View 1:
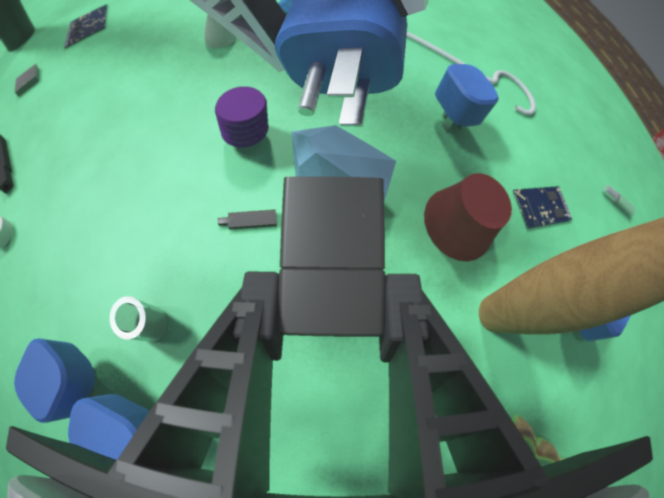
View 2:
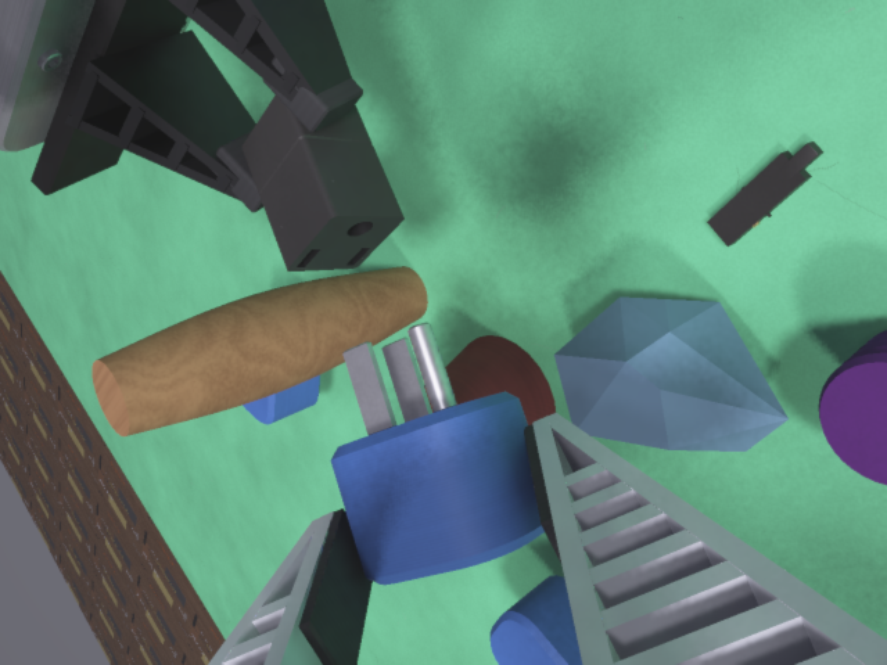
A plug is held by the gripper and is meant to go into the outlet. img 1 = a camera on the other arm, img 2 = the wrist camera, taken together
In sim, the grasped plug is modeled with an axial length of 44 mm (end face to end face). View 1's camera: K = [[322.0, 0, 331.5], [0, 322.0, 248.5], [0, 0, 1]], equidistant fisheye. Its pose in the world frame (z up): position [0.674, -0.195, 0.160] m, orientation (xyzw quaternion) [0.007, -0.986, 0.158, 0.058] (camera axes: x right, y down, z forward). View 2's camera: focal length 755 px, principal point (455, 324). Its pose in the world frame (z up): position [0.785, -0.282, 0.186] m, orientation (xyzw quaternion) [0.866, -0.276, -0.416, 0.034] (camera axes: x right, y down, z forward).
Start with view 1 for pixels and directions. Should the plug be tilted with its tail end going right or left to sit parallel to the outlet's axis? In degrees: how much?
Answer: 9 degrees left

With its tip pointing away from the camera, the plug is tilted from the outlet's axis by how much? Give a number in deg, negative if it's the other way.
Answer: -2

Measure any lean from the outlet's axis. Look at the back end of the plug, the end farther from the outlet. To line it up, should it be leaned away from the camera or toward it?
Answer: Toward it

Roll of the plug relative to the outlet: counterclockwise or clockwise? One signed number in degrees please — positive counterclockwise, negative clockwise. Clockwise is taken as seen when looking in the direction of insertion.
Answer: -14

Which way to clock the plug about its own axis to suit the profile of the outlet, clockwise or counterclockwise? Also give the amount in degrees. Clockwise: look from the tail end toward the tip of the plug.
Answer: 14 degrees counterclockwise

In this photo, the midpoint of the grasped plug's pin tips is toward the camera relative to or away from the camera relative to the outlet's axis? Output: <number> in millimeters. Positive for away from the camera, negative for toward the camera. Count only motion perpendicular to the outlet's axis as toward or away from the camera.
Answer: 1.4
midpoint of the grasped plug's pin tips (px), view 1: (326, 112)
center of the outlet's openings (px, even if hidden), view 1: (333, 191)
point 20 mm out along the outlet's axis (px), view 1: (334, 117)
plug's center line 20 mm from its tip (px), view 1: (339, 59)
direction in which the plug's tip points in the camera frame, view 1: [-0.18, 0.97, -0.19]
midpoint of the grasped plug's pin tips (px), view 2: (395, 335)
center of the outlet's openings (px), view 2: (345, 244)
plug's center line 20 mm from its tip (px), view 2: (426, 432)
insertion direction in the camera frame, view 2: [-0.38, -0.88, 0.28]
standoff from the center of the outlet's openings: 22.4 mm
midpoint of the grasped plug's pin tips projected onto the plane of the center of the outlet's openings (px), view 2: (356, 239)
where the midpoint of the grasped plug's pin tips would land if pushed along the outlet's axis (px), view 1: (324, 192)

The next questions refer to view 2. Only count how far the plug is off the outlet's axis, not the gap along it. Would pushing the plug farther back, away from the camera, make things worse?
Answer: No

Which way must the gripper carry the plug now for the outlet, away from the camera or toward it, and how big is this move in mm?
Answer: Away from the camera, 0.6 mm.
